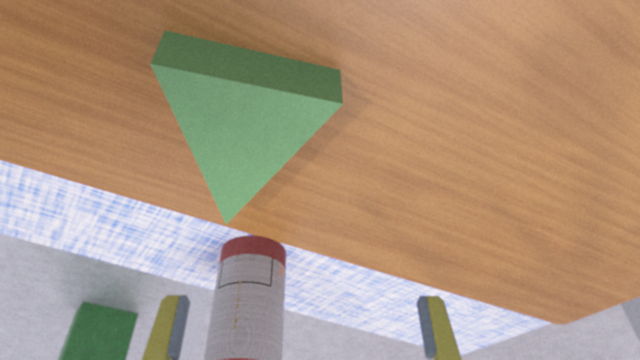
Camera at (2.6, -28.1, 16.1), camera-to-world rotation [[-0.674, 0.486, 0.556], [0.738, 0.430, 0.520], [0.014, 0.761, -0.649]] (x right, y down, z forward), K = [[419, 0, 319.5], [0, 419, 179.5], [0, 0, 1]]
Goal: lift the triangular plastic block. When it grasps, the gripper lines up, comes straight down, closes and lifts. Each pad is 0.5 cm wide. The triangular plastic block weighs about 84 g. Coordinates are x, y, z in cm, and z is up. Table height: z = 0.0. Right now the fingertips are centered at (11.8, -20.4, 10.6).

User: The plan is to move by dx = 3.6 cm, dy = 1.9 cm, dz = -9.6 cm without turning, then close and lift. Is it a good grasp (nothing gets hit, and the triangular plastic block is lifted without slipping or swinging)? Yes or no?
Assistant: No

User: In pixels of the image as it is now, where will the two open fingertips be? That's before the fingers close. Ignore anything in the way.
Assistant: (221, 157) and (354, 159)
